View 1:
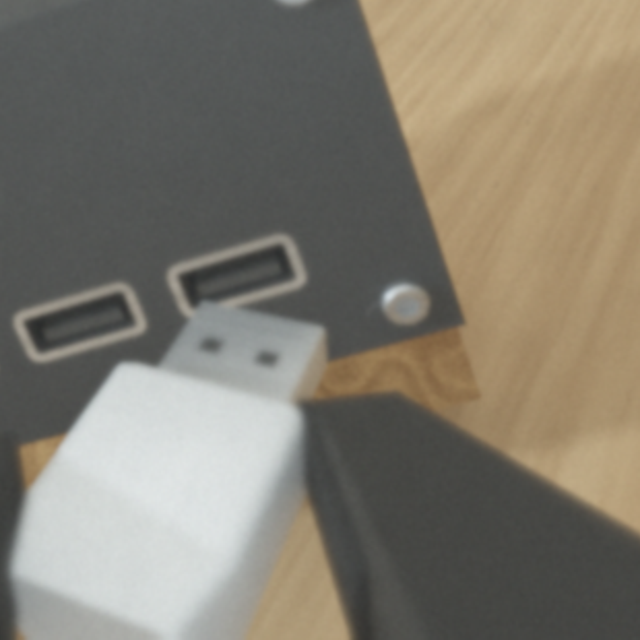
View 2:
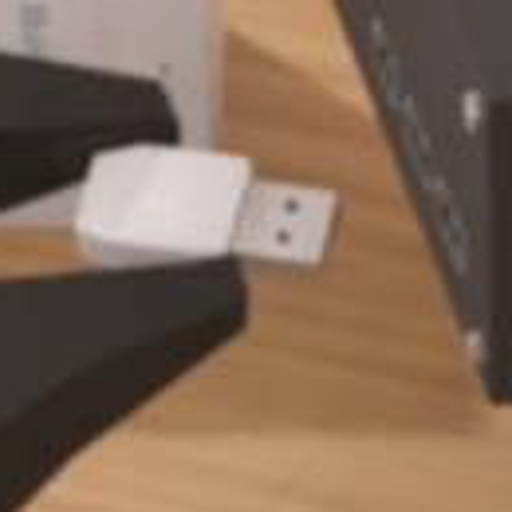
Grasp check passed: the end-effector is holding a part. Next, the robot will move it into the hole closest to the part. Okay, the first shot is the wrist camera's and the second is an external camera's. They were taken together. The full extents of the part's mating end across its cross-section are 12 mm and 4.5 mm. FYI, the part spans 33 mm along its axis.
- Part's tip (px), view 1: [263, 331]
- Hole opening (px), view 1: [236, 276]
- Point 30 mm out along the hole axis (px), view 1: [247, 471]
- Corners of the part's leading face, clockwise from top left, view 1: [202, 299], [325, 326], [327, 365], [206, 337]
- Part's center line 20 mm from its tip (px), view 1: [171, 493]
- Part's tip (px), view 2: [330, 237]
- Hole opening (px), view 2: [450, 225]
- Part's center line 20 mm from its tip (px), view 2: [182, 218]
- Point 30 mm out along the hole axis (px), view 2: [229, 258]
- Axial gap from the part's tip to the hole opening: 17.0 mm
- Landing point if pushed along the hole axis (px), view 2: [456, 218]
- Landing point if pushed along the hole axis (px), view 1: [255, 240]

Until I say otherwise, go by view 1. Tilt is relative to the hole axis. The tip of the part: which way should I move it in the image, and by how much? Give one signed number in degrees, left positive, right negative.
24°

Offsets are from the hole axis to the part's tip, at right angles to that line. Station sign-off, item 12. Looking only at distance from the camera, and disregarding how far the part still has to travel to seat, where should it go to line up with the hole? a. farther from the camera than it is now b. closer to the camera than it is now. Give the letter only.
a

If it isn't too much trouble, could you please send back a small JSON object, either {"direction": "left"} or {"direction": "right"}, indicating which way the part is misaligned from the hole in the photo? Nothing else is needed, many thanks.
{"direction": "right"}

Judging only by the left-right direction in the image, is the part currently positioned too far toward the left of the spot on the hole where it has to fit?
No

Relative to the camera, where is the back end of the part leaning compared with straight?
Away from the camera

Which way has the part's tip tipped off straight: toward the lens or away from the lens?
Toward the lens, by 5°.

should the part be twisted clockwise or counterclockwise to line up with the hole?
counterclockwise

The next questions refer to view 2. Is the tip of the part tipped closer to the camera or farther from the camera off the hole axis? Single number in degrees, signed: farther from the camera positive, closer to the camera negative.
-19

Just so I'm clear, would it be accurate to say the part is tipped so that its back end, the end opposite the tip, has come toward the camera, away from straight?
No
